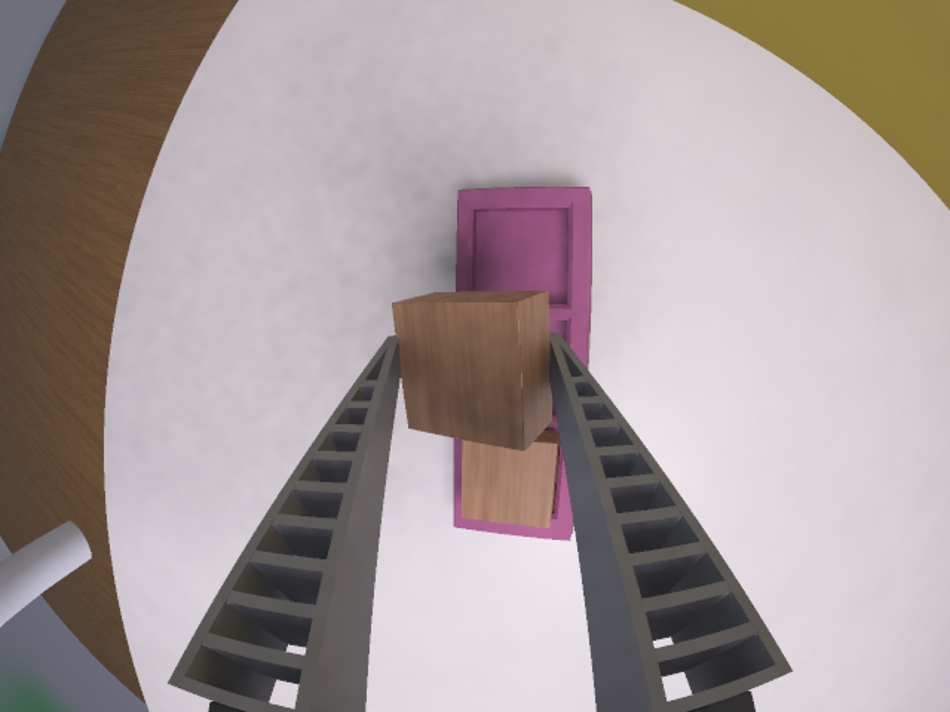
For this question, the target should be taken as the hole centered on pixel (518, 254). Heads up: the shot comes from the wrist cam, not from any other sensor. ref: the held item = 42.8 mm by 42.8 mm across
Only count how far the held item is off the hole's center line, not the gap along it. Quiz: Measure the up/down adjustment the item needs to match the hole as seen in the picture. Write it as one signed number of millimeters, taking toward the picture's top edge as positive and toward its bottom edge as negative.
+40.0 mm
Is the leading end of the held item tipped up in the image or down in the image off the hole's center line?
up
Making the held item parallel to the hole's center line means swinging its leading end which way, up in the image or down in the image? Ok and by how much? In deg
down, 9°
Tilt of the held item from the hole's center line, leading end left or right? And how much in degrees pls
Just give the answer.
right, 16°
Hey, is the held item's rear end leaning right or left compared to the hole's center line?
left
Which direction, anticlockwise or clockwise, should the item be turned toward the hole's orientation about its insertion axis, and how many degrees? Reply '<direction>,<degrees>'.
clockwise,2
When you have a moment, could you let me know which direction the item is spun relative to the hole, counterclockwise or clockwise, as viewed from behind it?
Counterclockwise
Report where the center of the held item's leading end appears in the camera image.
x=491, y=354
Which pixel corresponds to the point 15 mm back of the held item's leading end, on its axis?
x=468, y=366
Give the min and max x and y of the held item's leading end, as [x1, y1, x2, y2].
[434, 290, 552, 420]
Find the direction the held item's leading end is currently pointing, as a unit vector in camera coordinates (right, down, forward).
[0.50, -0.26, 0.82]
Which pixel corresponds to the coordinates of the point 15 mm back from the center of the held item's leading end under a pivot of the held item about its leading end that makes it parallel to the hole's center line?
x=481, y=359
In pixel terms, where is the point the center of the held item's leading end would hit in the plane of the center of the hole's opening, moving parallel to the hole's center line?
x=514, y=341
